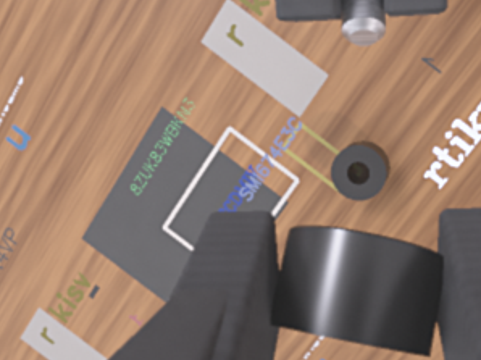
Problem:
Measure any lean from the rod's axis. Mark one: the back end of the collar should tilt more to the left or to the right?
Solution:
right
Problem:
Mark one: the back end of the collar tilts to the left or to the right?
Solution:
left
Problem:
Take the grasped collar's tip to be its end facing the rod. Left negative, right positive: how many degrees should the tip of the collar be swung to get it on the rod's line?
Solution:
-12°
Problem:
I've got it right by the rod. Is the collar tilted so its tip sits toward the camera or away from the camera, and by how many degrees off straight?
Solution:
Tip toward the camera, 8°
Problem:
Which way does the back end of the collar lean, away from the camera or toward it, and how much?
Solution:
Away from the camera, 8 degrees.
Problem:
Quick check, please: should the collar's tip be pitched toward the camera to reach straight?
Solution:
No
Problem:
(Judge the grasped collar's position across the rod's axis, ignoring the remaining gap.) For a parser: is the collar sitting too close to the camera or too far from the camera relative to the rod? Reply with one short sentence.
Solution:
It is too close to the camera.
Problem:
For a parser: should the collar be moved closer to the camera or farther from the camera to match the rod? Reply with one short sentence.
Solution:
It should be moved farther from the camera.
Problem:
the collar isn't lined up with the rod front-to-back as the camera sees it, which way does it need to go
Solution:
back, away from the camera
